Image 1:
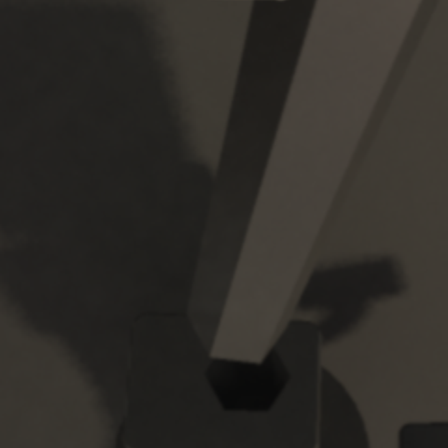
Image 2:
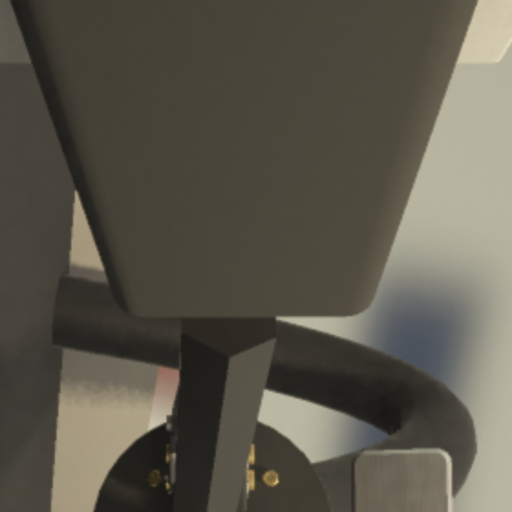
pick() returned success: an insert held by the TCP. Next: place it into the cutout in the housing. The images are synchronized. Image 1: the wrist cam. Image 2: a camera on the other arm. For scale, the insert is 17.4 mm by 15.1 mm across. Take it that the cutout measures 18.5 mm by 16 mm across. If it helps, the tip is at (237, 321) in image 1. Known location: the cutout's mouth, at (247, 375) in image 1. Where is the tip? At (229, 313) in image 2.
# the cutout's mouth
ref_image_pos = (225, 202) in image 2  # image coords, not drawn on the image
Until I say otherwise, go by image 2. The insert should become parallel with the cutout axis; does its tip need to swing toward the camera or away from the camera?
Toward
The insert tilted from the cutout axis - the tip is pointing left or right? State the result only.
Right
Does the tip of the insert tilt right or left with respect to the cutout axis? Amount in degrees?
6 degrees right
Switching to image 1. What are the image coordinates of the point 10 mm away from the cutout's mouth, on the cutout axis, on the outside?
(244, 359)
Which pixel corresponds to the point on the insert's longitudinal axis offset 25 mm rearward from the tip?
(262, 246)
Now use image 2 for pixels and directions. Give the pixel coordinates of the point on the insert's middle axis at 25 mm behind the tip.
(218, 396)
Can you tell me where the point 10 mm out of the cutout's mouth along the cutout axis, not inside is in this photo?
(227, 245)
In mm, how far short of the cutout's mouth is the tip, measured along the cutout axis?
31 mm
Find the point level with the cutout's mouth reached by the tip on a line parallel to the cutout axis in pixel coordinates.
(225, 202)
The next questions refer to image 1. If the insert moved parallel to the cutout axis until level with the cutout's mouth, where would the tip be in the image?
(247, 375)
